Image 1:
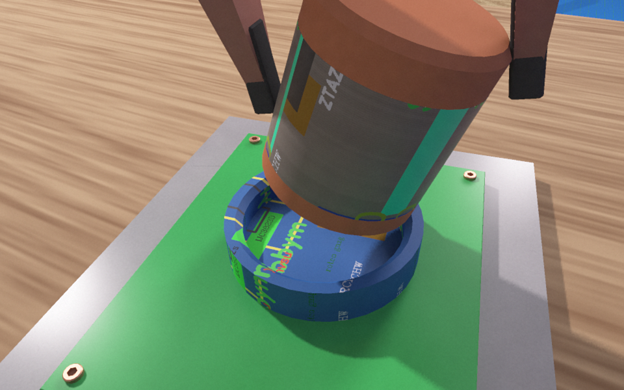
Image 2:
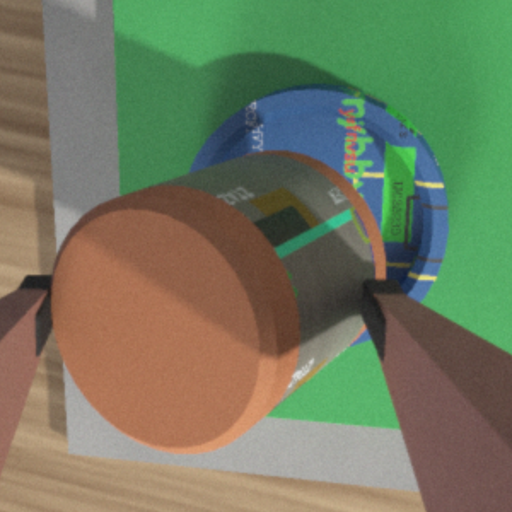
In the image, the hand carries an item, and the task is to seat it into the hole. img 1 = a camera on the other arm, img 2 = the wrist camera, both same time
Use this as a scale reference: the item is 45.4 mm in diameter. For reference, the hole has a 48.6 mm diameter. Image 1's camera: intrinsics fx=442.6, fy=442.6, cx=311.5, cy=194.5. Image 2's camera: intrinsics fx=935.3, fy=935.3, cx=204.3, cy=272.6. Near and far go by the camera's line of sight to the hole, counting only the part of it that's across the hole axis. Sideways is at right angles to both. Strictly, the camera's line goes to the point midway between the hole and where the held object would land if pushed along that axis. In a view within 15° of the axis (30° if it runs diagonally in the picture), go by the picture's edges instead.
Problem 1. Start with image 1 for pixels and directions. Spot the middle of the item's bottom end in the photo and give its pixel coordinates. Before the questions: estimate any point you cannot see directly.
(338, 177)
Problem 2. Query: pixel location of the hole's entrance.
(323, 213)
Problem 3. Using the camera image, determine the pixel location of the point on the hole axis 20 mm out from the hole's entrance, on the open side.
(323, 158)
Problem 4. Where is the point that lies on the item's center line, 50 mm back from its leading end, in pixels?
(413, 9)
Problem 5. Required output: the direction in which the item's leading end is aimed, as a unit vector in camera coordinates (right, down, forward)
[-0.27, 0.68, 0.68]
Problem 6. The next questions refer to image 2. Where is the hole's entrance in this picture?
(310, 225)
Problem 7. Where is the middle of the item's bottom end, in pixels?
(286, 255)
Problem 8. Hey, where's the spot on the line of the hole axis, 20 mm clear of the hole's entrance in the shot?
(297, 249)
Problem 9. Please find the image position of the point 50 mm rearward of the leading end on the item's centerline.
(153, 329)
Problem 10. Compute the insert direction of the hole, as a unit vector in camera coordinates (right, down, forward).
[0.23, -0.29, 0.93]
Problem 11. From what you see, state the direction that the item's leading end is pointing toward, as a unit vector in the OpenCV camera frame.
[0.51, -0.26, 0.82]
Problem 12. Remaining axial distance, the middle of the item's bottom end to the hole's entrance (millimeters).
12 mm
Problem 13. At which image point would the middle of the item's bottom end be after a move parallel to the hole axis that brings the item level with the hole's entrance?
(293, 241)
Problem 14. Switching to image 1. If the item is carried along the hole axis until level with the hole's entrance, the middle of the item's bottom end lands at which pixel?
(337, 208)
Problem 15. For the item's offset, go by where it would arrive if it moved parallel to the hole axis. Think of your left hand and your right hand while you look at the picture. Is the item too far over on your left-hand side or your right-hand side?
It's too far over on the right-hand side.
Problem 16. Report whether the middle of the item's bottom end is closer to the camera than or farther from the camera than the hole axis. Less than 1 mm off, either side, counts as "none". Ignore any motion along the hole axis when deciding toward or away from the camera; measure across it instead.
Farther
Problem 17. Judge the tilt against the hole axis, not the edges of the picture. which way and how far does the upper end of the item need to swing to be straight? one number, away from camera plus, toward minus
+4.9°
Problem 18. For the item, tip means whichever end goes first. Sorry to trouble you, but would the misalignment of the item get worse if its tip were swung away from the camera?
Yes
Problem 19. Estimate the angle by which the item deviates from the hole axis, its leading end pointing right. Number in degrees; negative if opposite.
-16.9
